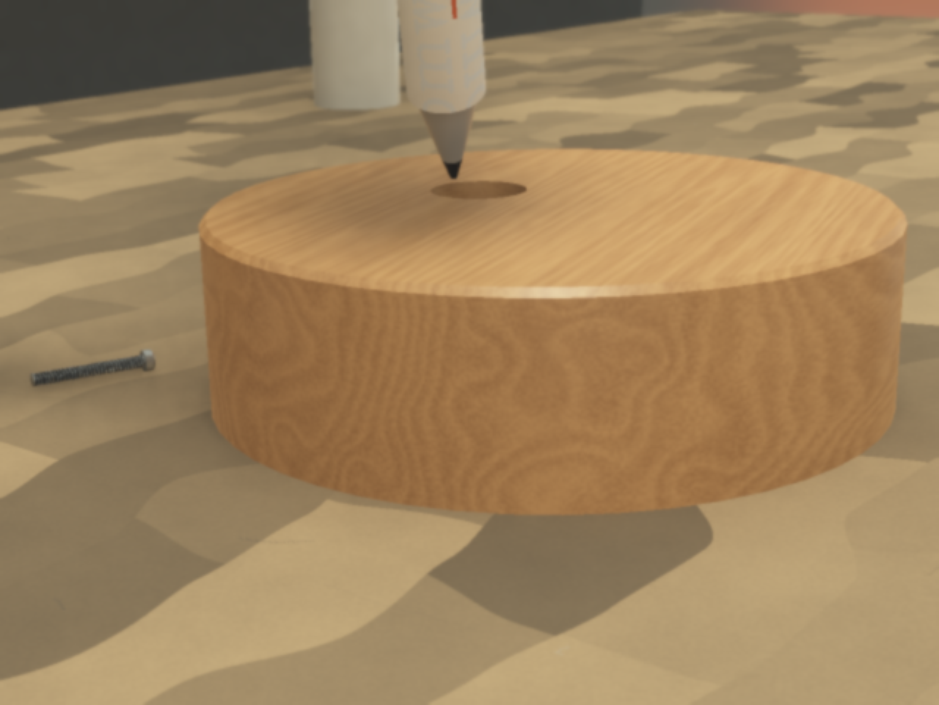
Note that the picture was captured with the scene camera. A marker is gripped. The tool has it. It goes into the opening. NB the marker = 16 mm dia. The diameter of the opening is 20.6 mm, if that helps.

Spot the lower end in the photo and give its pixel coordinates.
[453, 177]
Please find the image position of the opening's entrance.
[478, 189]
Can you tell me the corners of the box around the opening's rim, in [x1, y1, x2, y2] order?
[430, 180, 527, 198]
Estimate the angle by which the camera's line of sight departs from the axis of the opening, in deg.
79 degrees
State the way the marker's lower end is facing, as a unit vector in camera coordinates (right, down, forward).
[0.06, 0.71, 0.70]
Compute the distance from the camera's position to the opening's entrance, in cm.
32.9 cm
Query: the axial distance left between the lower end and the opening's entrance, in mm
2.6 mm
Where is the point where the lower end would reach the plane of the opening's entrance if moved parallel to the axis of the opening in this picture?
[454, 189]
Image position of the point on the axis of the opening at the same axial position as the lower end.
[478, 177]
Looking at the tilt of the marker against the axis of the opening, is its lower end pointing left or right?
Right
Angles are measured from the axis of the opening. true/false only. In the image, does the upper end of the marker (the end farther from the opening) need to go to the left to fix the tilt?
false
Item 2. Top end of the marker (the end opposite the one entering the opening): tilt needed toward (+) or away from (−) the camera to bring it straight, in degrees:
-28°
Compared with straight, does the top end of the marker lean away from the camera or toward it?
toward
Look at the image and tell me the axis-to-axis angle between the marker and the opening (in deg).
28 degrees
